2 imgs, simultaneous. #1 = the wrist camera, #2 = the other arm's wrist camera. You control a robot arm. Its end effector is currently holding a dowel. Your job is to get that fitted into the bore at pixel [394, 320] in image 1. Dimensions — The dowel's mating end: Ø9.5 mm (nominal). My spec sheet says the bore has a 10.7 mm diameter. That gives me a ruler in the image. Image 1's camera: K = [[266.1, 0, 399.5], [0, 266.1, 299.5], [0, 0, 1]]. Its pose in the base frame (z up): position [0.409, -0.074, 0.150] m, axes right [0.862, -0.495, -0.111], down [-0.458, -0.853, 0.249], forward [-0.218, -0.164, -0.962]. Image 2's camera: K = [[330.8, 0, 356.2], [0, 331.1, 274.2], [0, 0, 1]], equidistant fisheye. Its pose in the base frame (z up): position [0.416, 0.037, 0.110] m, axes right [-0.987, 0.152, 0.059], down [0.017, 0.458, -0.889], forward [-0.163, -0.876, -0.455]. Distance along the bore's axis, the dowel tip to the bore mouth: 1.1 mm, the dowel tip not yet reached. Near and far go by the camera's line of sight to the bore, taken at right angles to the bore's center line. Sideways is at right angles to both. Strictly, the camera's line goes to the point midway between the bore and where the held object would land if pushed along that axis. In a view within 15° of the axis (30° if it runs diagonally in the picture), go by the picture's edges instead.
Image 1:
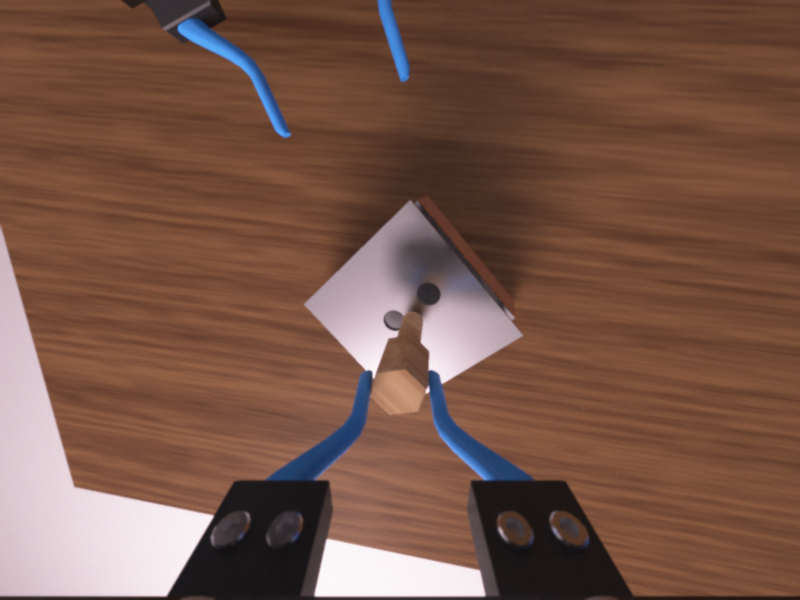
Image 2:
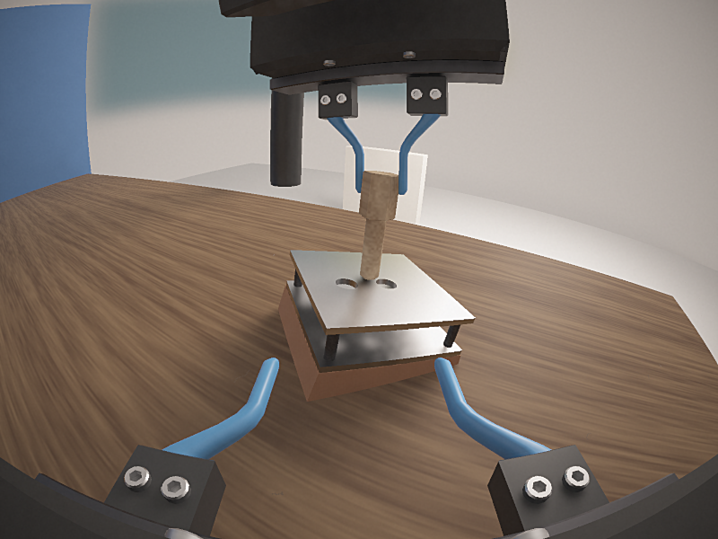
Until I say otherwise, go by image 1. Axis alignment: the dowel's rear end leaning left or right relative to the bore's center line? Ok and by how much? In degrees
4 deg right
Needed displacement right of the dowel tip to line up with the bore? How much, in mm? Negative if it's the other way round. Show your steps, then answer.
Leading end at (412, 320), bore at (394, 320)
Gap along the axis ≈ 1.1 mm
Pushed straight in, it lands at (413, 319)
Its miss has a component of 16.5 px right
Scale that way ≈ 2.14 px/mm
Offset = 16.5 / 2.14 = 7.7 mm
=> -7.7
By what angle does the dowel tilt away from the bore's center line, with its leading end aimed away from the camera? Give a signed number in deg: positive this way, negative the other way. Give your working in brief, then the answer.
If it were straight, the dowel would be seen about 26° from end-on
It's seen about 23° from end-on
Its rear end leans 26 - 23 = 3° closer to the camera, so its leading end points farther from the camera
=> 3
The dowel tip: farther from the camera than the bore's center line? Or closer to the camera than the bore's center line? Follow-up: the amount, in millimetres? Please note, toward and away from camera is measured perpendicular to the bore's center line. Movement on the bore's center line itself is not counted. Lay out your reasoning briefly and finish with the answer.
Image 1: leading end at (412, 320), bore at (394, 320)
Image 2: leading end at (369, 277), bore at (386, 283)
Let g be the gap along the axis, d the offset away from image 1's camera, and s the offset to the right in image 1
s ≈ 7.7 mm
In image 1 it looks -4.4 mm out along the axis: 0.46 g + 0.88 d - 0.06 s = -4.4
In image 2 it looks 1.1 mm out along the axis: 0.91 g + 0.34 d + 0.23 s = 1.1
Solving: g = 1.2 mm, d = -5.1 mm
=> 5.1 mm closer
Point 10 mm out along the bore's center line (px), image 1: (389, 329)
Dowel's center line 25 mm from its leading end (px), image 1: (407, 346)
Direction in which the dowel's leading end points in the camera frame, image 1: [0.13, -0.32, 0.94]
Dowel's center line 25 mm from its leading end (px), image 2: (375, 228)
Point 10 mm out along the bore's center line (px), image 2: (391, 265)
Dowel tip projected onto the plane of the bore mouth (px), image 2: (368, 279)
